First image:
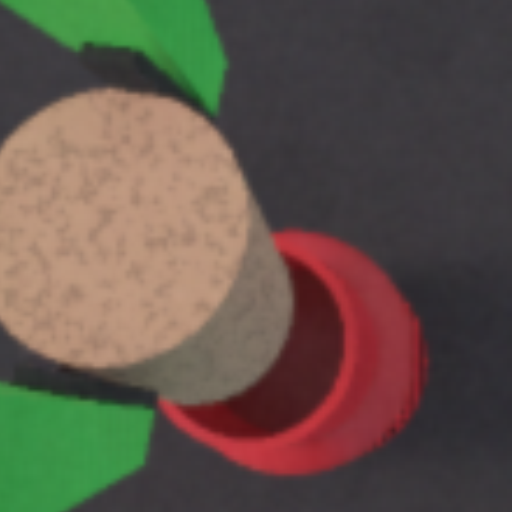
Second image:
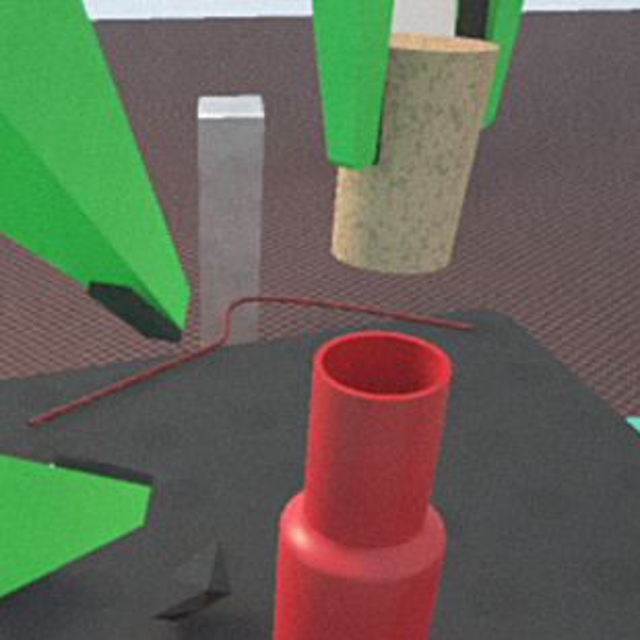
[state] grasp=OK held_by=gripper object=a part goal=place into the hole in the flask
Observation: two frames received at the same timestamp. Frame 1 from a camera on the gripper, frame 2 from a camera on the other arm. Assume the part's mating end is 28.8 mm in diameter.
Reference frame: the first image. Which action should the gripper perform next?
Tilt the part's tail end 8 degrees down in the image, pivoting on its tip. Shift the part 3.3 mm right and 4.0 mm down in the image. Then push it straight in.
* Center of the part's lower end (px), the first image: [193, 305]
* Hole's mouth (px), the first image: [247, 342]
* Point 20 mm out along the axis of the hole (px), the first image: [225, 336]
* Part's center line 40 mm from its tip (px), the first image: [117, 234]
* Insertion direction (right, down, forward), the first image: [0.18, -0.05, 0.98]
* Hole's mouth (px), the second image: [382, 364]
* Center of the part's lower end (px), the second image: [389, 255]
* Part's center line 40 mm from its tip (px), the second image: [420, 65]
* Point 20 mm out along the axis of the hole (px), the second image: [391, 287]
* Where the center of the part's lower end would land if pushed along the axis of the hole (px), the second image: [378, 353]
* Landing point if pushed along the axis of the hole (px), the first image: [226, 315]
